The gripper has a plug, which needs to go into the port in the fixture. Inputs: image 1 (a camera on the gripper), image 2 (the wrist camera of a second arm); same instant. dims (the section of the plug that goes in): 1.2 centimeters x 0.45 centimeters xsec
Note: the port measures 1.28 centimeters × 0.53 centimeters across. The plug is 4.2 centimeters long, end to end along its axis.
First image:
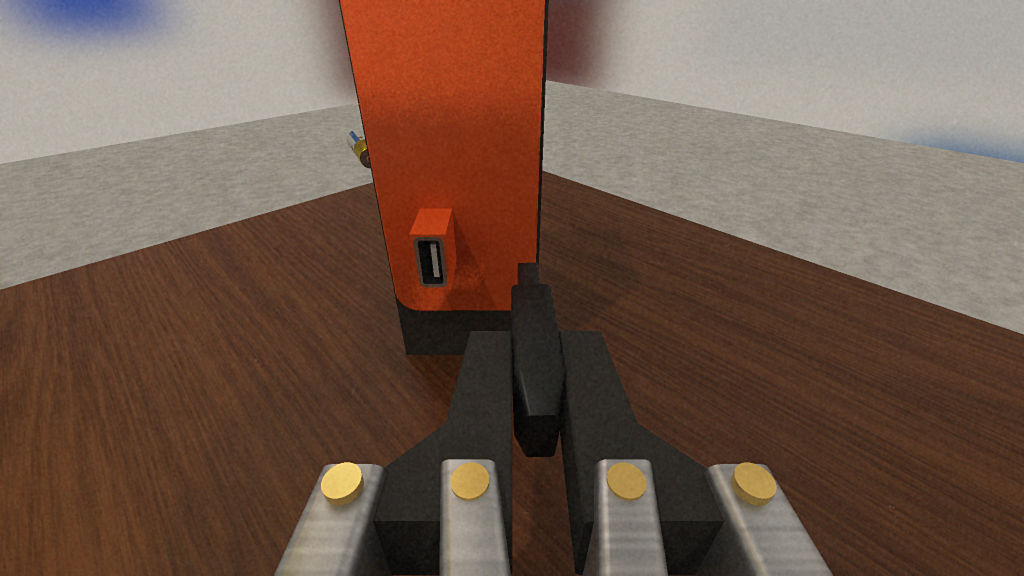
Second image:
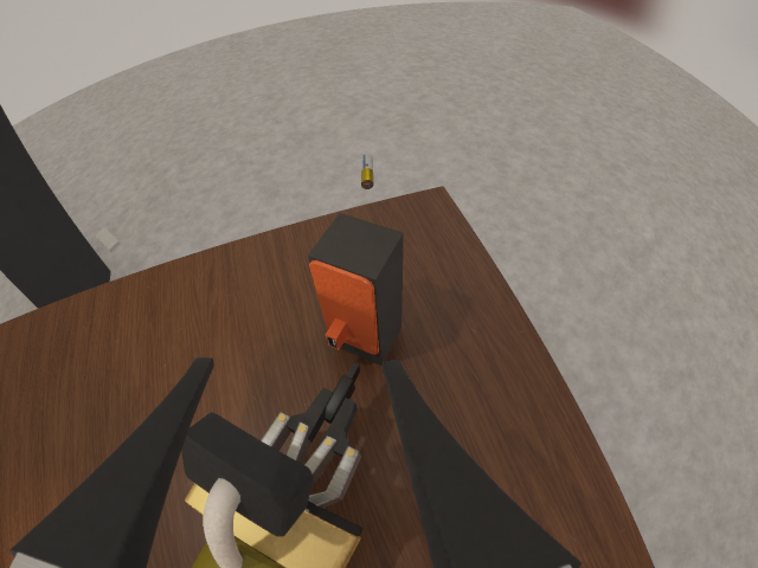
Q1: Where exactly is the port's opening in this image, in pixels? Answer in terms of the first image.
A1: x=430, y=262
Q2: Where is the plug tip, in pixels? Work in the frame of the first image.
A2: x=527, y=283
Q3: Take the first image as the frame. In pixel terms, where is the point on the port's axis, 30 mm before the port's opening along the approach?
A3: x=407, y=343
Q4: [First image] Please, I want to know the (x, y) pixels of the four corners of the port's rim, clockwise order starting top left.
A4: x=417, y=240, x=439, y=240, x=443, y=284, x=423, y=284
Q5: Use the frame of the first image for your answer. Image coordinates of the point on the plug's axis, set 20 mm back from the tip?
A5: x=532, y=341
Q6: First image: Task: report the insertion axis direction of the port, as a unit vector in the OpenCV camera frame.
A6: [0.00, -0.57, 0.82]
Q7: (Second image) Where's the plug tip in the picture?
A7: x=356, y=366
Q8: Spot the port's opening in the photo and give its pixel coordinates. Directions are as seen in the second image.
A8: x=332, y=342
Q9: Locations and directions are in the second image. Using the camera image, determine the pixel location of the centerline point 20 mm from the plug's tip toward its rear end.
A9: x=343, y=391
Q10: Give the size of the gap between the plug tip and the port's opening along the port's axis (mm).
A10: 8.7 mm
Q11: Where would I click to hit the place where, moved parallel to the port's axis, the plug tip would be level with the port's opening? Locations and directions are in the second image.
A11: x=362, y=356
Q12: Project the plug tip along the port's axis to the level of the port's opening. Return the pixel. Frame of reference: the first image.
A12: x=526, y=264
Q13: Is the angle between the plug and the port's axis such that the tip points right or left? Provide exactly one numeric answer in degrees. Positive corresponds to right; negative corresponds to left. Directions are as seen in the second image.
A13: -1
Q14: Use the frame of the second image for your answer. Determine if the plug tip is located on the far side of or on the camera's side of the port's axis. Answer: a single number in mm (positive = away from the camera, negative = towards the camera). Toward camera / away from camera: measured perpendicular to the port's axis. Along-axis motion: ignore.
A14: -7.0
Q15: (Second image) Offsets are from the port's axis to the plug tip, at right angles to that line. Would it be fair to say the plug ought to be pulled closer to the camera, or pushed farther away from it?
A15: pushed
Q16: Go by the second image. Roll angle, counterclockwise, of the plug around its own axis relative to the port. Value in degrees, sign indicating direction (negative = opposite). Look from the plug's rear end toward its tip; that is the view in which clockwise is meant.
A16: 0
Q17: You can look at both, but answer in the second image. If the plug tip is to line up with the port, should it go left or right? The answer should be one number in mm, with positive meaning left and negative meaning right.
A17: 22.8
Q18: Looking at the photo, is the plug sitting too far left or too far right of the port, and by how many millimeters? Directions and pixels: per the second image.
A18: Too far right, 22.8 mm
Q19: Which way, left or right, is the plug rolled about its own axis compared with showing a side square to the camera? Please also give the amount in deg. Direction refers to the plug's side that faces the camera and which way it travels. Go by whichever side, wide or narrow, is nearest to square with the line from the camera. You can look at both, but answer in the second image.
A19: Hard to tell from this view: probably between 24° left and 7° right. I'd look again from closer, or from another side.
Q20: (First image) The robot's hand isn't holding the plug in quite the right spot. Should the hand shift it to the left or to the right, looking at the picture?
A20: It should shift it to the left.
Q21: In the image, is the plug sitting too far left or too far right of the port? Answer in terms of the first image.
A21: Right
